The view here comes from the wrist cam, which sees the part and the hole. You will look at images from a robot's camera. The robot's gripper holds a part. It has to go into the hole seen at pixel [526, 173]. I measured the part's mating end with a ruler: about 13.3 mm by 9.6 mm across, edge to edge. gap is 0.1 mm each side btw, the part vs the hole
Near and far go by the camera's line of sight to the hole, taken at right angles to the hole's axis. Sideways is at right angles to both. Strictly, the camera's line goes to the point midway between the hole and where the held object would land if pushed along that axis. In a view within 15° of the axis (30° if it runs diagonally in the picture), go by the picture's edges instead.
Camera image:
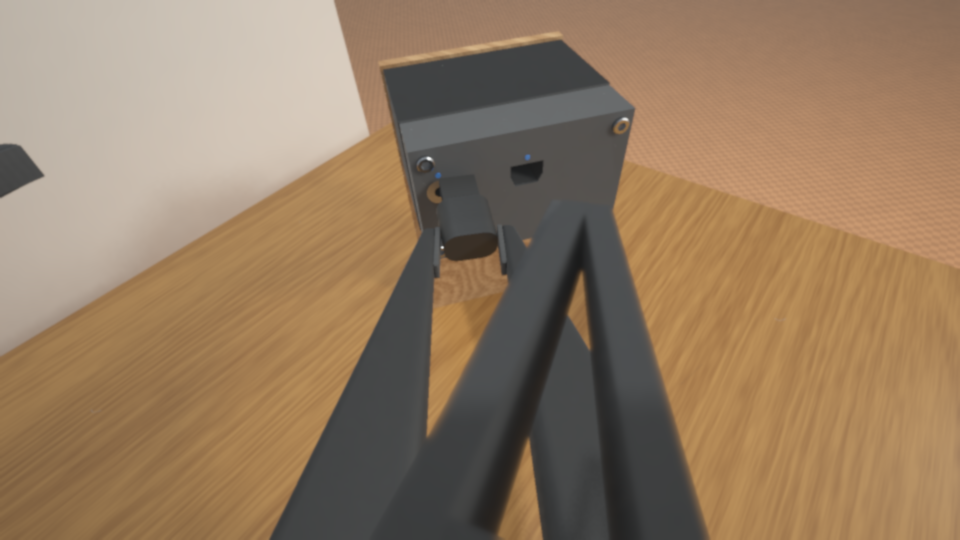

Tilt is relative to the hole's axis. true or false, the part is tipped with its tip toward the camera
true
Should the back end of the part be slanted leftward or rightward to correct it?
It should be slanted rightward.
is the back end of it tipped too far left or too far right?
left
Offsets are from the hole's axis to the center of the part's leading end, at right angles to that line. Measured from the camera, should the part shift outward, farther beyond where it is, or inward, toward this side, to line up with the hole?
Outward
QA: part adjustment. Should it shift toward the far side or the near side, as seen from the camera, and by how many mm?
Far side, 12.7 mm
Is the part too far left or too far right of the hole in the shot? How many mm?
Left, 26.1 mm
